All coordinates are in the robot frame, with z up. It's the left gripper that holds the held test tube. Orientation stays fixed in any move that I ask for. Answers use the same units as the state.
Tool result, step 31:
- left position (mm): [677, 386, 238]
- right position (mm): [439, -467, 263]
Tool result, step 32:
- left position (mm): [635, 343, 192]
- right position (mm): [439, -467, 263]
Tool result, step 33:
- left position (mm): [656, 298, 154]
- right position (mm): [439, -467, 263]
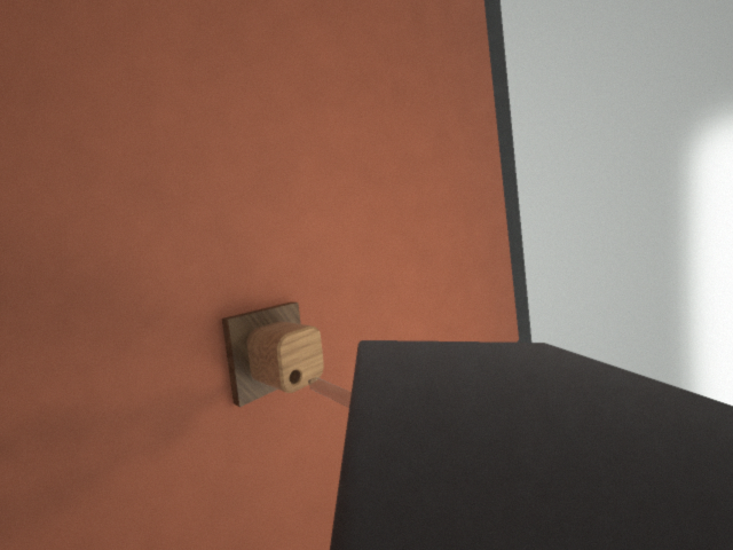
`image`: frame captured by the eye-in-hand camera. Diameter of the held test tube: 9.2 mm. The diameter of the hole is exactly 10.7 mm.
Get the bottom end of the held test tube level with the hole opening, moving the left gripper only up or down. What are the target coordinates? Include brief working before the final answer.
Now at [656, 298, 154]
Move by [0, 0, -16]
x: 656 + 0 = 656
y: 298 + 0 = 298
z: 154 - 16 = 138
So: [656, 298, 138]
